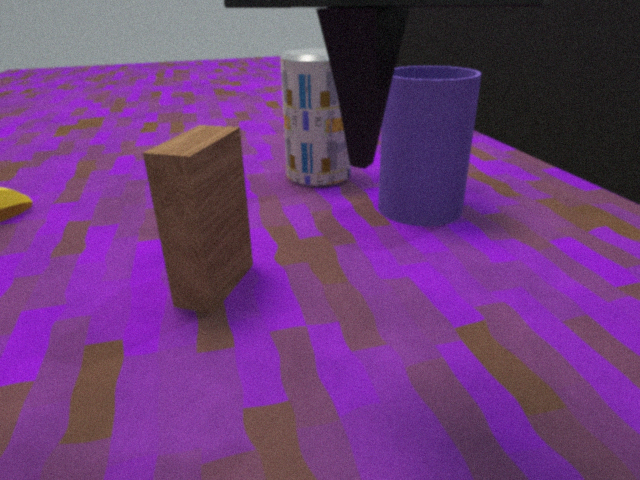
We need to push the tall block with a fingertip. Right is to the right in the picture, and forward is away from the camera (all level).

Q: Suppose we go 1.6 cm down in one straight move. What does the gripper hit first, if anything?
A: Nothing
